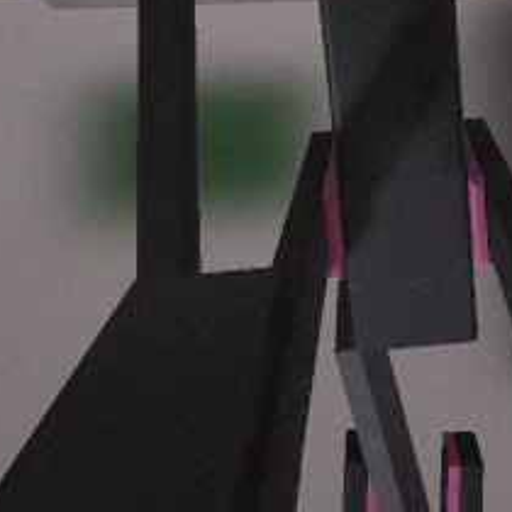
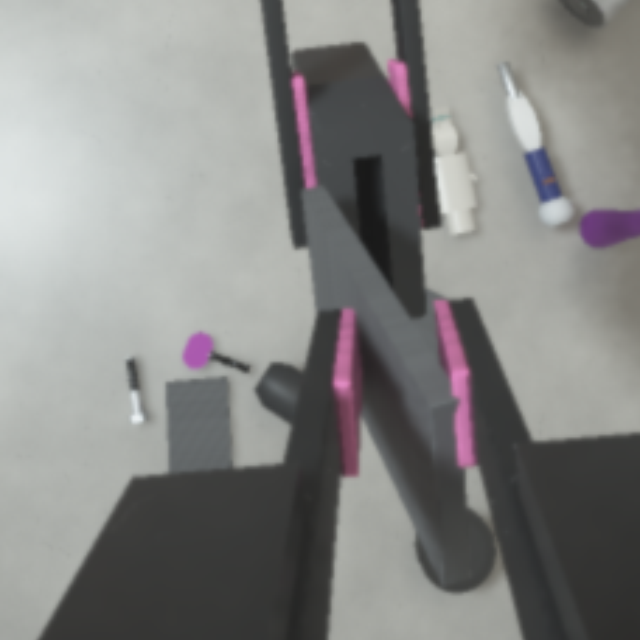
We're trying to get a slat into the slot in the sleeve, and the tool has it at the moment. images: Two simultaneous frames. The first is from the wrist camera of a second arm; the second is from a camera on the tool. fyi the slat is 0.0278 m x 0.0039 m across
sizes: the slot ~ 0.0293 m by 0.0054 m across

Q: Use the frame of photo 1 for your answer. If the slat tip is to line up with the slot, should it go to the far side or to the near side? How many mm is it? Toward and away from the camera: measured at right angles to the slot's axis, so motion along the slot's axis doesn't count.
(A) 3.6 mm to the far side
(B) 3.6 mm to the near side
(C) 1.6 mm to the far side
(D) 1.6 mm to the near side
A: D
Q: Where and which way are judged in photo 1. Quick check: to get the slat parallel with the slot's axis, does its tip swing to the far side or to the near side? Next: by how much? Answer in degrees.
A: 0°
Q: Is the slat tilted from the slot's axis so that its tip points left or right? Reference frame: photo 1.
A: left
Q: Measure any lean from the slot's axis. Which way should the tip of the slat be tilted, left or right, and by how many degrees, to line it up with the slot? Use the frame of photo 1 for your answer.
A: Right, 8 degrees
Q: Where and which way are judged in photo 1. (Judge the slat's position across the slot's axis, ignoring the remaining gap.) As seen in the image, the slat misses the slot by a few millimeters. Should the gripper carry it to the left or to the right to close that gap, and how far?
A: To the right, 10.9 mm
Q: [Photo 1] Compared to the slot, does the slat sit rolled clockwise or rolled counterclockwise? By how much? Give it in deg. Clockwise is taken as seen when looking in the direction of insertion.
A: 0°
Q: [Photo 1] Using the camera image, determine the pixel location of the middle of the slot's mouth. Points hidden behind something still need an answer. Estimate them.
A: (409, 262)
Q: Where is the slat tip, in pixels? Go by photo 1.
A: (348, 292)
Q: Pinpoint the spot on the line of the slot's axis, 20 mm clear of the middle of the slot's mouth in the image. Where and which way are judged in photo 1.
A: (418, 364)
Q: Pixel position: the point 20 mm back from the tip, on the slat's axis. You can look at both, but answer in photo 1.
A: (374, 389)
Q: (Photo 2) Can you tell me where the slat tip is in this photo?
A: (319, 255)
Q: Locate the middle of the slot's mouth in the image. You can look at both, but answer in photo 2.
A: (373, 228)
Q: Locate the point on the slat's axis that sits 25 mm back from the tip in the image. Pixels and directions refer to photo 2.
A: (358, 326)
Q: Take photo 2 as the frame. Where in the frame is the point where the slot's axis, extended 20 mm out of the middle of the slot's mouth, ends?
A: (392, 279)
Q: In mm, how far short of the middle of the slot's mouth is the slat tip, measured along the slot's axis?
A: 5.6 mm
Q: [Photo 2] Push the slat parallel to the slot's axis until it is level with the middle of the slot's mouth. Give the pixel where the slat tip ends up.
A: (316, 242)
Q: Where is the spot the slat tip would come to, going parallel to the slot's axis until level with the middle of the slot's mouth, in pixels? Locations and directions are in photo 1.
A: (344, 263)
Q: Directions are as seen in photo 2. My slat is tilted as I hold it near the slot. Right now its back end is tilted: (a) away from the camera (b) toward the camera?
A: a
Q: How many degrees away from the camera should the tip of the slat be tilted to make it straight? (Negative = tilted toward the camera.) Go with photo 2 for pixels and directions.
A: 2°
